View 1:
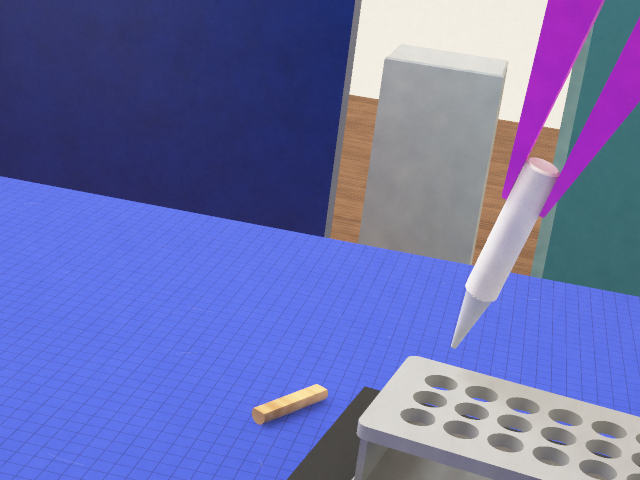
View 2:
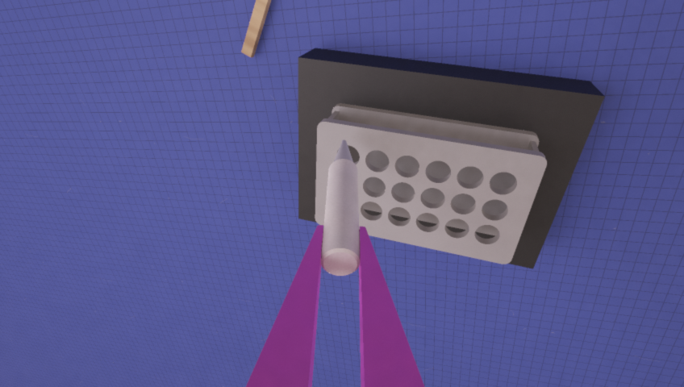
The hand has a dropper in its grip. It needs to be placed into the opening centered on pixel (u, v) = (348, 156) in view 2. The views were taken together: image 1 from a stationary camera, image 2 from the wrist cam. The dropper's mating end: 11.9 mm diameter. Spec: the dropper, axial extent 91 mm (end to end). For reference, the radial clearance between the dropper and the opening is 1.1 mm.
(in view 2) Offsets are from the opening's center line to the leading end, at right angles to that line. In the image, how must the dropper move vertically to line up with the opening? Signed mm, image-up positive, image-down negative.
-14 mm
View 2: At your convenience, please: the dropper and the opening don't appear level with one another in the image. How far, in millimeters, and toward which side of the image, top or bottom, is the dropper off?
Toward the top, 14 mm
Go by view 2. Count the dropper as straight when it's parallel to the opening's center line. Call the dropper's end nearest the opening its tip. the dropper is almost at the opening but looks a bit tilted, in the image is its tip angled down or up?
its tip is angled up.
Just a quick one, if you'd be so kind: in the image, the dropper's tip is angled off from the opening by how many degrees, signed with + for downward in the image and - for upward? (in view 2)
-5°
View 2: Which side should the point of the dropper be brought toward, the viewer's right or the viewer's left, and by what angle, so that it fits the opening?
The viewer's right, 15°
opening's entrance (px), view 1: (441, 382)
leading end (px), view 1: (453, 346)
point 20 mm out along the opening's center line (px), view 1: (448, 339)
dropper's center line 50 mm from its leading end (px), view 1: (500, 251)
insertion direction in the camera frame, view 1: [-0.12, 0.94, 0.33]
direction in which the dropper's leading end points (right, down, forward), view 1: [-0.33, 0.82, 0.47]
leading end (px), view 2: (344, 141)
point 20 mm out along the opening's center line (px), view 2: (338, 171)
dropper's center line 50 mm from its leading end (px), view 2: (342, 196)
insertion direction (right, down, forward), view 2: [0.27, -0.49, 0.83]
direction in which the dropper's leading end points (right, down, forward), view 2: [0.02, -0.59, 0.81]
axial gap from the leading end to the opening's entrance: 11 mm
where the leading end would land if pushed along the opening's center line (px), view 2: (349, 134)
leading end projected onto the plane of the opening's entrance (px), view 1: (449, 370)
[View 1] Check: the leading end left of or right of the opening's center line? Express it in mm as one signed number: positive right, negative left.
2
